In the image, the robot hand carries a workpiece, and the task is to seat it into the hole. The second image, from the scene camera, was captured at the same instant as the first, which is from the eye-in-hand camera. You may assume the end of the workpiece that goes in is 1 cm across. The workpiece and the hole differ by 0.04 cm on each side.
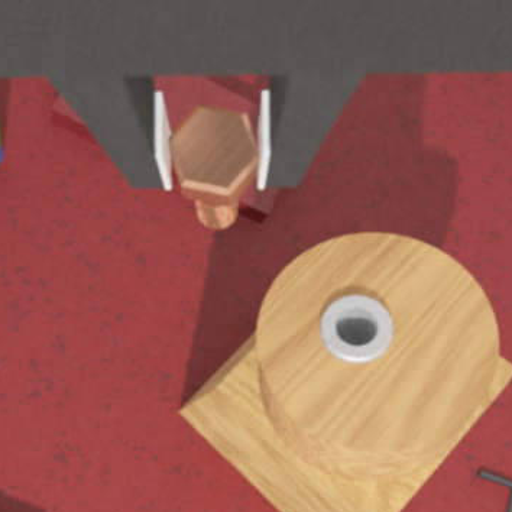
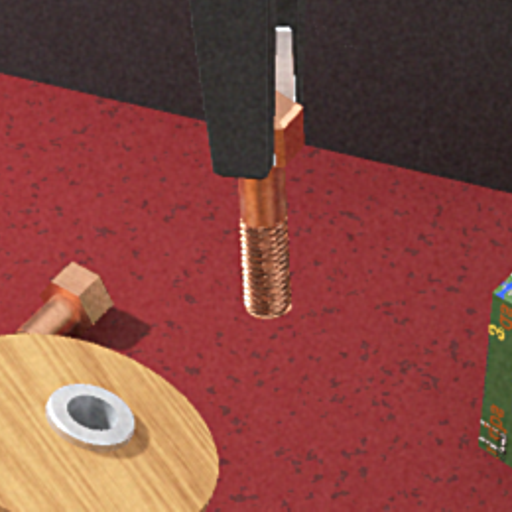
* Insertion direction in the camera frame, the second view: [-0.31, 0.84, 0.44]
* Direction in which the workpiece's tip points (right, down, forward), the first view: [0.01, 0.01, 1.00]
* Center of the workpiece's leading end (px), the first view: (217, 209)

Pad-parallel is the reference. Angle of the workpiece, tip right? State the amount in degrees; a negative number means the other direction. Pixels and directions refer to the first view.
0.0
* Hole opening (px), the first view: (356, 326)
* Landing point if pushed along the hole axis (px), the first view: (222, 246)

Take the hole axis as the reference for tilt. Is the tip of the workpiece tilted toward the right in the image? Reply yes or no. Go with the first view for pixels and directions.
no

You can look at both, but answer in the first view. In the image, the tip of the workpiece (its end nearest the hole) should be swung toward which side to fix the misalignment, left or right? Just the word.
right
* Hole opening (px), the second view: (92, 412)
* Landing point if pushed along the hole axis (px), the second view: (243, 370)

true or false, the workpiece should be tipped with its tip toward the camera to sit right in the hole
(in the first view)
true

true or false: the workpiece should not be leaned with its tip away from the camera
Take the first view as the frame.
true
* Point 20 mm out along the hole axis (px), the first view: (364, 288)
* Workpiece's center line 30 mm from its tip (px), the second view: (262, 184)
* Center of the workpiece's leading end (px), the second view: (268, 307)
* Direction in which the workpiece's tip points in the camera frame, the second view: [0.04, 0.90, 0.43]

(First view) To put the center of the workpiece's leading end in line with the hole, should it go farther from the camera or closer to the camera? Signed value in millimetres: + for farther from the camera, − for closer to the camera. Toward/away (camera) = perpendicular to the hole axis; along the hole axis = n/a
-22.9

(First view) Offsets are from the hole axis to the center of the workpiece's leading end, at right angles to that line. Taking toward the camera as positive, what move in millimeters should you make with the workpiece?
22.9 mm
